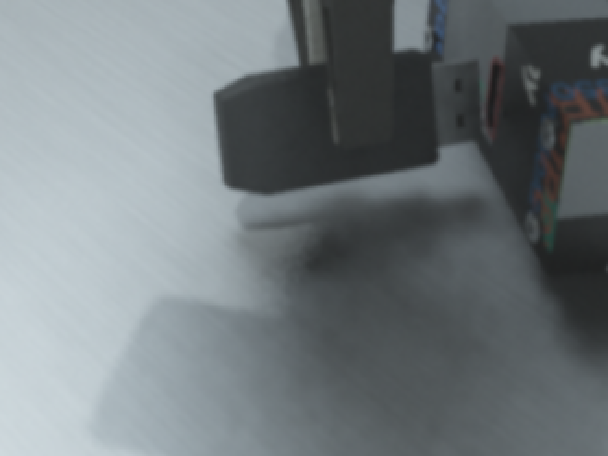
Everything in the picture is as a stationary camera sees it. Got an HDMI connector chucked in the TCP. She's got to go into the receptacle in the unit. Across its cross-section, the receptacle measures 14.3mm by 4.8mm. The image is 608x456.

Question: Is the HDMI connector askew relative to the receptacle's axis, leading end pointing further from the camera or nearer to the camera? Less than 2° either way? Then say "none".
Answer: Further
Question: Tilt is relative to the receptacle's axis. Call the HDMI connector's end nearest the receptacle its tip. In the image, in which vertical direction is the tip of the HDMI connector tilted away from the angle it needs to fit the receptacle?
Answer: Up
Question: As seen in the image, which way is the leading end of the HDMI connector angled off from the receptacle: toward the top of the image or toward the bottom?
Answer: top
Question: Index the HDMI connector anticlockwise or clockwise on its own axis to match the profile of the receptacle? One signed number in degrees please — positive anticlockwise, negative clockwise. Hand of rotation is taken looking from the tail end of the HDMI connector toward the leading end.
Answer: -22
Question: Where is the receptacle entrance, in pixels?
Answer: x=493, y=95
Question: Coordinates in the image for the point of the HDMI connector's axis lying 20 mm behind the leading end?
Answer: x=367, y=116
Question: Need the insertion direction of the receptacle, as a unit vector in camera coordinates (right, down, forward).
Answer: [0.99, -0.07, 0.14]
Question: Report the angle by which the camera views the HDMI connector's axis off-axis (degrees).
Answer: 66
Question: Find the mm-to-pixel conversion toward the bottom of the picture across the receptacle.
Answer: 5.8
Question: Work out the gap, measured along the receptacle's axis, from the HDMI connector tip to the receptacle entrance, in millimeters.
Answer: 3.1
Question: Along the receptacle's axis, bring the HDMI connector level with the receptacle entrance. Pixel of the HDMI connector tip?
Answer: x=493, y=96
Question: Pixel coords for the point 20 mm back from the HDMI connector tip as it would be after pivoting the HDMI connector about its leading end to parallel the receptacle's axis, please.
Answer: x=362, y=106
